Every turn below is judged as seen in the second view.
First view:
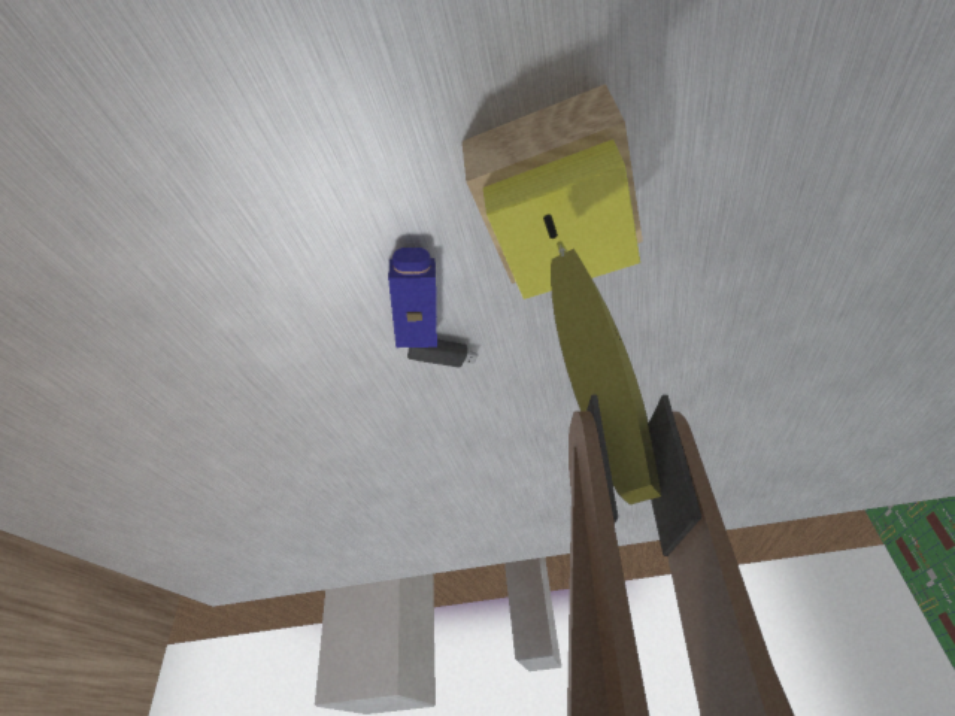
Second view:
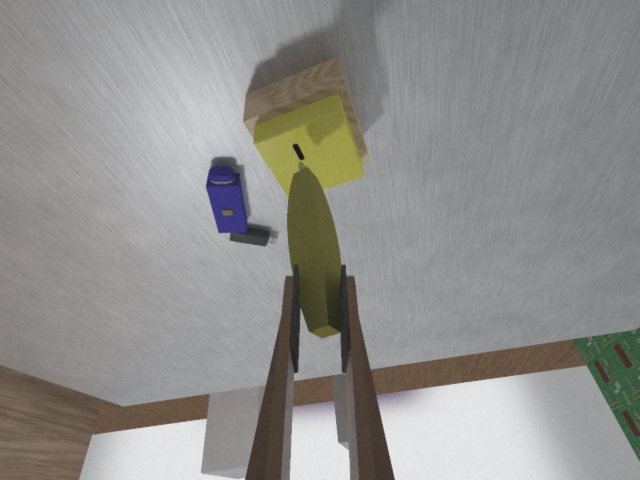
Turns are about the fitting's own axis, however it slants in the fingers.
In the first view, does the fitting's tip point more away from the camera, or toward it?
Away

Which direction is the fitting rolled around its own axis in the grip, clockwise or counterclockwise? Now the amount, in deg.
30.3 degrees counterclockwise
